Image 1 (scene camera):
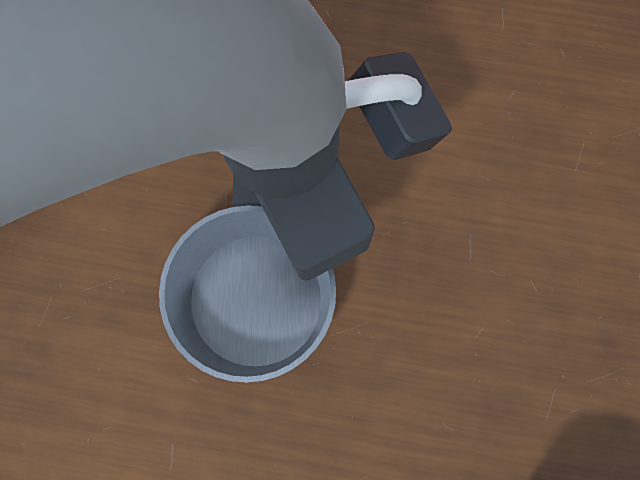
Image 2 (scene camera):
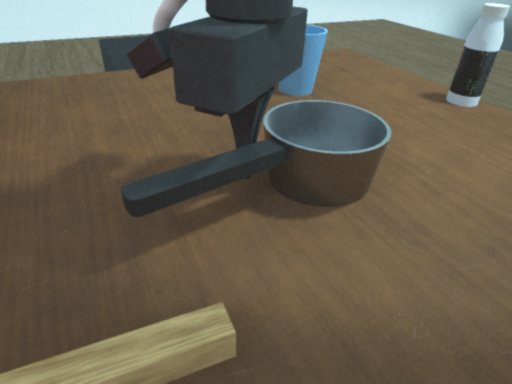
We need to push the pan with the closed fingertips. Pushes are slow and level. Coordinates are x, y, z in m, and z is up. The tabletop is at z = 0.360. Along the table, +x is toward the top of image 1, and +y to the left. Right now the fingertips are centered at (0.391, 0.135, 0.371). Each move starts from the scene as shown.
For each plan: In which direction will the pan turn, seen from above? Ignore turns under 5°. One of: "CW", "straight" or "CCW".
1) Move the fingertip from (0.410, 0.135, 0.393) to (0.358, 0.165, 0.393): CCW
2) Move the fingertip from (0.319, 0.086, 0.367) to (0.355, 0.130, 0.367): CCW
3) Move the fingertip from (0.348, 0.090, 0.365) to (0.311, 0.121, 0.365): CW
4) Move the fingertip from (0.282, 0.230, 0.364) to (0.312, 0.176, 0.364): CCW
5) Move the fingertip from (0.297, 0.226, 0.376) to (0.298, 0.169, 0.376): CCW
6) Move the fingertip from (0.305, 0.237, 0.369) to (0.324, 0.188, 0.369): straight
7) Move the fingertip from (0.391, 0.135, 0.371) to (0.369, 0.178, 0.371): CCW
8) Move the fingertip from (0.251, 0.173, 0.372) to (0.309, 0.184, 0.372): CW
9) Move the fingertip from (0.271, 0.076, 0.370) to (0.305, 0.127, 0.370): straight
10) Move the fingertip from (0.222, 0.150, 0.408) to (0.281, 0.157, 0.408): straight
